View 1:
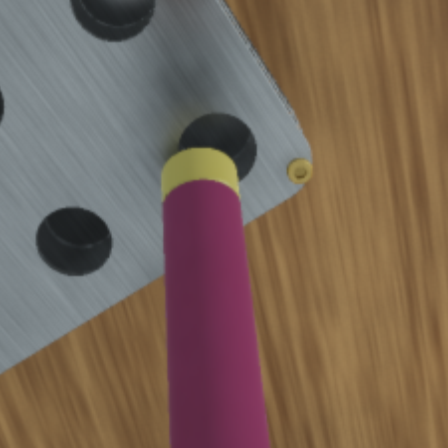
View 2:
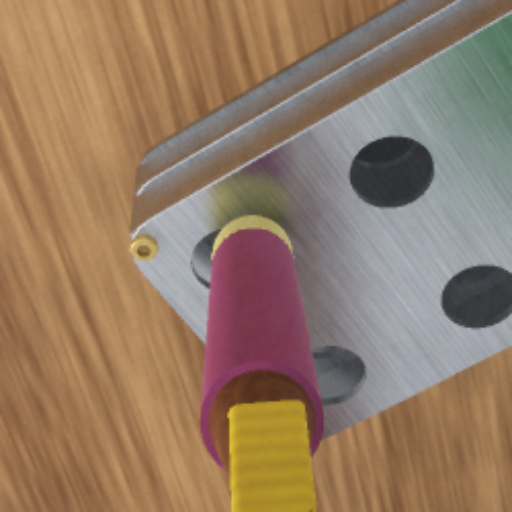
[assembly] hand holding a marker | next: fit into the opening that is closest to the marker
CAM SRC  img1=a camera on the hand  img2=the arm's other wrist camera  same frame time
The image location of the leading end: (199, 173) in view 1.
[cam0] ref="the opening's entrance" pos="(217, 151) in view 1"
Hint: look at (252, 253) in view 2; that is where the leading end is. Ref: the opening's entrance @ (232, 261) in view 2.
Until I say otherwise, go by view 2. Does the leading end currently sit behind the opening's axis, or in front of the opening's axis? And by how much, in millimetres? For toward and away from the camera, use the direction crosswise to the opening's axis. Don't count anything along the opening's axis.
in front, 4.5 mm
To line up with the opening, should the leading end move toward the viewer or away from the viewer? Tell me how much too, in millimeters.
away, 4.5 mm
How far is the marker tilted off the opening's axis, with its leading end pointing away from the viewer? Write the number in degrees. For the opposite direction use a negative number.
22
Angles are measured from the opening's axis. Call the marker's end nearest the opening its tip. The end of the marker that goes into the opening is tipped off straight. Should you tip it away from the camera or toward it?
toward
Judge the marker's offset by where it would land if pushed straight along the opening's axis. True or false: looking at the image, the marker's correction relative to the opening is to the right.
False
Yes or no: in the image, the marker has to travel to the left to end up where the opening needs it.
Yes
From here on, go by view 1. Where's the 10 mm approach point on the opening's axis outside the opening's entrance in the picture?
(219, 165)
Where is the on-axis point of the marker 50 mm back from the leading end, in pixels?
(211, 335)
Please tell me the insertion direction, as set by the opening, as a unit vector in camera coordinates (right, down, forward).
[-0.04, -0.42, 0.91]
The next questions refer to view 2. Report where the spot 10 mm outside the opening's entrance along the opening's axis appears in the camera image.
(233, 288)
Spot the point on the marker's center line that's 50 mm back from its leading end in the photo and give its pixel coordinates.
(256, 329)
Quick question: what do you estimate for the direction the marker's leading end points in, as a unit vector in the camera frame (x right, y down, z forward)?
[-0.02, -0.06, 1.00]
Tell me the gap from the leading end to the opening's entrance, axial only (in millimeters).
3.3 mm
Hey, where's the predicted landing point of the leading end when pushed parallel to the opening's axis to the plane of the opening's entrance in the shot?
(251, 244)
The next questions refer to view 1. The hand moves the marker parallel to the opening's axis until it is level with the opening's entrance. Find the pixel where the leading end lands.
(198, 169)
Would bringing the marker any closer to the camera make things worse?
No
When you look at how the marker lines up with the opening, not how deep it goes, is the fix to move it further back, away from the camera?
No
